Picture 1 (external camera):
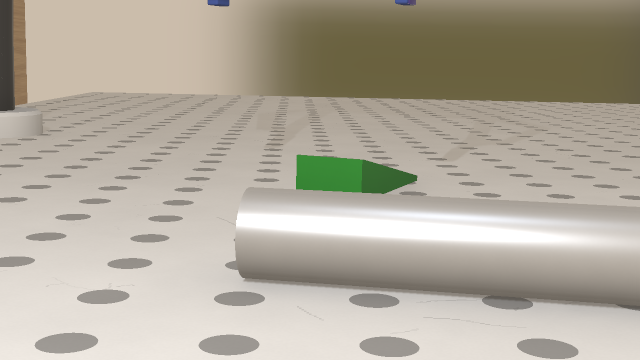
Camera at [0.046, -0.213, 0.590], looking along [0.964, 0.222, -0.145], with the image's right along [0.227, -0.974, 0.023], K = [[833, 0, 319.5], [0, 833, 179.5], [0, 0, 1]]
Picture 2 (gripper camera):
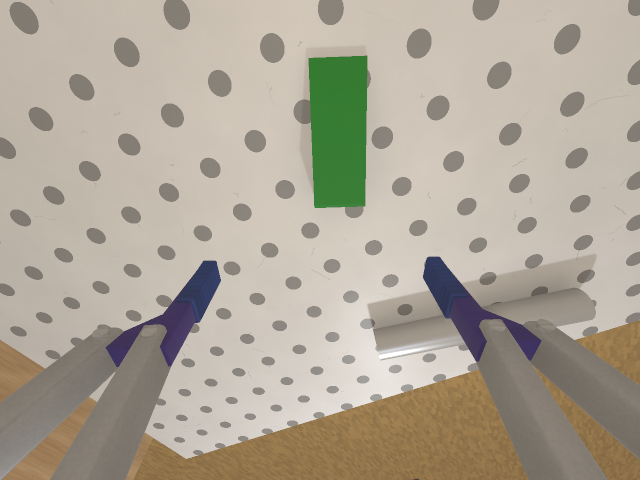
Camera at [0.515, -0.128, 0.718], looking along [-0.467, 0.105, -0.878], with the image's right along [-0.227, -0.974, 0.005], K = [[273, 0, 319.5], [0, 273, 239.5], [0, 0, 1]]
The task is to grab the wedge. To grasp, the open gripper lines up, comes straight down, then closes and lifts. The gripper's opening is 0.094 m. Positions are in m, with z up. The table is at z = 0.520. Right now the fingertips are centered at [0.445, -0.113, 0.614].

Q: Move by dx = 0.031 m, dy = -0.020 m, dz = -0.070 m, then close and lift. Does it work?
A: No

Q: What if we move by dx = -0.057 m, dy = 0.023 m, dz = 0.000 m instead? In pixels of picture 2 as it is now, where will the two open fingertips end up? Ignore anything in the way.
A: [221, 359] and [387, 356]

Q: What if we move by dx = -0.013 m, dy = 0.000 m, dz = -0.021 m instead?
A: [240, 267] and [412, 264]

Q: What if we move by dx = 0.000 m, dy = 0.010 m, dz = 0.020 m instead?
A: [179, 304] and [415, 300]

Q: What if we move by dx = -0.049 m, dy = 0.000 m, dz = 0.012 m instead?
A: [250, 361] and [436, 358]
